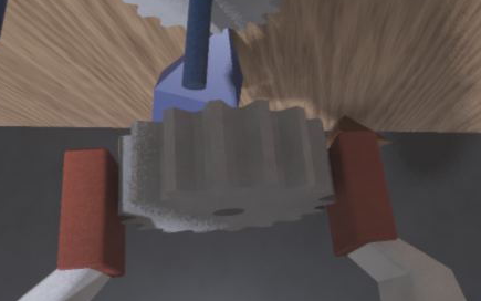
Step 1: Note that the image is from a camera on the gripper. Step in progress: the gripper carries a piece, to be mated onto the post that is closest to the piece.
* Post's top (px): (193, 86)
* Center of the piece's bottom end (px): (223, 143)
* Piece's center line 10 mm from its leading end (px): (226, 179)
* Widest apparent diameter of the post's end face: 25 px
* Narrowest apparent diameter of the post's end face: 8 px
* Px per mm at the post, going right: 3.2
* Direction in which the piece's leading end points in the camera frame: [-0.10, -0.92, 0.39]
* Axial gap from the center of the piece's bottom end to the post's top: 21.5 mm
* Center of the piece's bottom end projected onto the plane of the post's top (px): (228, 68)
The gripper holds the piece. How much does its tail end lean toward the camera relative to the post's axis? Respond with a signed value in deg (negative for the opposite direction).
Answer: 8
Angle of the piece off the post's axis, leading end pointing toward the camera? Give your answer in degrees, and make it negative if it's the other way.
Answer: -8
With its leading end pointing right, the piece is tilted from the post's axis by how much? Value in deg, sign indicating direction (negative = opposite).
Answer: -7
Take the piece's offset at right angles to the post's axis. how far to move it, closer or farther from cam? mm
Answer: farther, 17.5 mm
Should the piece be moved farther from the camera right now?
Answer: Yes
